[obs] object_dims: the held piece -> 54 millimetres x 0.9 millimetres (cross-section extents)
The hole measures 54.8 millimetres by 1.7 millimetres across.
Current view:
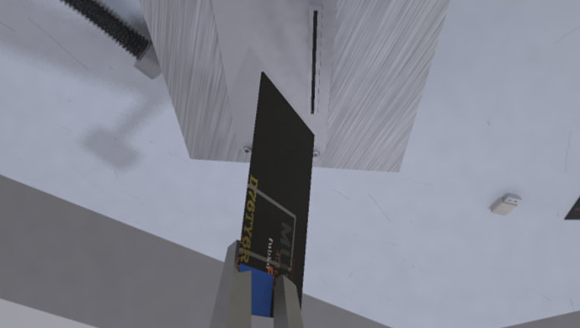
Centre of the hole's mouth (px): [313, 68]
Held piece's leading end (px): [291, 107]
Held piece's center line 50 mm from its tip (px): [280, 221]
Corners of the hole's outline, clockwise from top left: [313, 11], [317, 12], [314, 113], [310, 113]
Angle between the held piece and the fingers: 43 degrees
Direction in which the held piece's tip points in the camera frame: [0.11, -0.95, 0.28]
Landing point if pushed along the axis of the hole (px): [297, 69]
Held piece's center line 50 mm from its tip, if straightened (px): [276, 203]
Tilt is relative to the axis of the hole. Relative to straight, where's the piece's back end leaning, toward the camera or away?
It's leaning away from the camera.
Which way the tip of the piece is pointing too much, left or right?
It points too much to the left.
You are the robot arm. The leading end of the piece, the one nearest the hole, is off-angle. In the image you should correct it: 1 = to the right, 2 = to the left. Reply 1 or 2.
1
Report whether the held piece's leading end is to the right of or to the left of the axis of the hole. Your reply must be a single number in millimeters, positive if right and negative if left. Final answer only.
-7.3
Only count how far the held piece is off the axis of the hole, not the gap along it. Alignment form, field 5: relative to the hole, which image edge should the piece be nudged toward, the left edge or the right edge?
Right edge
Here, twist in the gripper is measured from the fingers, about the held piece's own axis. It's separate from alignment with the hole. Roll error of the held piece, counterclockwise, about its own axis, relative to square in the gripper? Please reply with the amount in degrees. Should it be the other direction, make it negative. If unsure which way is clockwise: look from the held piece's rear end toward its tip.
-29
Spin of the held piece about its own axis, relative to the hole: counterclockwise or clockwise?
Counterclockwise
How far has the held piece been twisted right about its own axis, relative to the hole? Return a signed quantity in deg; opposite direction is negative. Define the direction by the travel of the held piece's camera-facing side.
-20
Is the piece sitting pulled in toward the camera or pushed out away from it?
Pushed out away from the camera, 1.8 mm.
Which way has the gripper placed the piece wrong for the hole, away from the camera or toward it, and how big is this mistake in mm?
Away from the camera, 1.8 mm.
